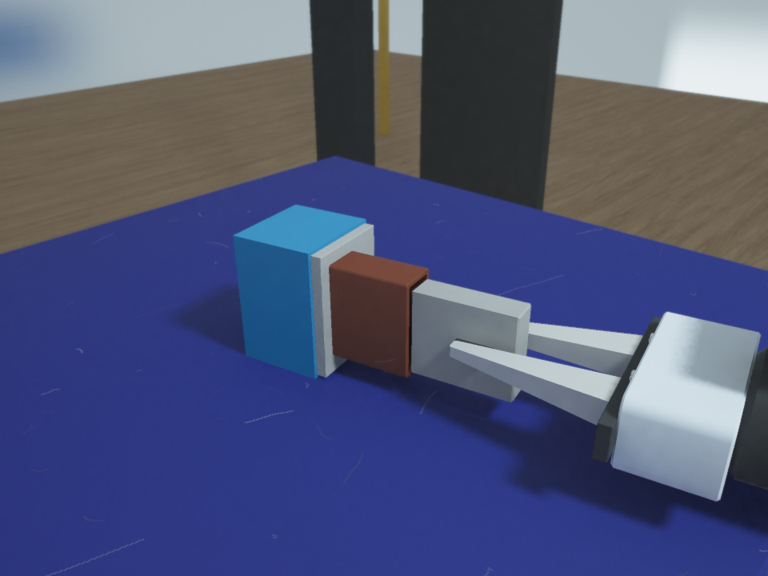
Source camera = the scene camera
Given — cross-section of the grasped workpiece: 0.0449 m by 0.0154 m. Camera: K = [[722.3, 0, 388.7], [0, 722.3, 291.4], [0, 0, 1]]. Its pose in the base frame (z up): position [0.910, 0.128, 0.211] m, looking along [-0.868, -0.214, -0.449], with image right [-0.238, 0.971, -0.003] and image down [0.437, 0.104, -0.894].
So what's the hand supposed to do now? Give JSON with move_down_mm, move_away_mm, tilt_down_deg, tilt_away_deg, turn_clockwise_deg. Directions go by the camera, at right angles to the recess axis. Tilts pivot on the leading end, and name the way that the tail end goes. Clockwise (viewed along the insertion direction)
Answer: {"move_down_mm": -0.8, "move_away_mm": -0.6, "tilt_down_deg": 0, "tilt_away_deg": 0, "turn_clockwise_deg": 0}
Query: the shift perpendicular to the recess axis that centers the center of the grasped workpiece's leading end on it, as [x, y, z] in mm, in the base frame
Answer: [0.0, 0.0, 1.0]
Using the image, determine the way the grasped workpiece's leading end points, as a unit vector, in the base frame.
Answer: [-0.28, -0.96, 0.00]
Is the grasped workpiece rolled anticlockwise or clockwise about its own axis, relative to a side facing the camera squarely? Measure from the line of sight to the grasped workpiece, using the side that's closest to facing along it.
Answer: Anticlockwise
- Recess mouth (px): (417, 323)
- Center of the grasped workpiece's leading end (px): (418, 325)
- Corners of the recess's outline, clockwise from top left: (409, 287), (427, 273), (425, 356), (408, 373)
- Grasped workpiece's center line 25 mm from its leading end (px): (464, 338)
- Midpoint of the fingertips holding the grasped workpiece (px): (463, 335)
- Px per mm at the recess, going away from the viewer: 0.8
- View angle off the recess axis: 66°
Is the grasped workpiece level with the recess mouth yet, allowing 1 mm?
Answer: Yes
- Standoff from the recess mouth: 0.2 mm
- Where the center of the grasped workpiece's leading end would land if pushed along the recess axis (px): (417, 325)
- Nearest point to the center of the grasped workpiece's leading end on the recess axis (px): (418, 324)
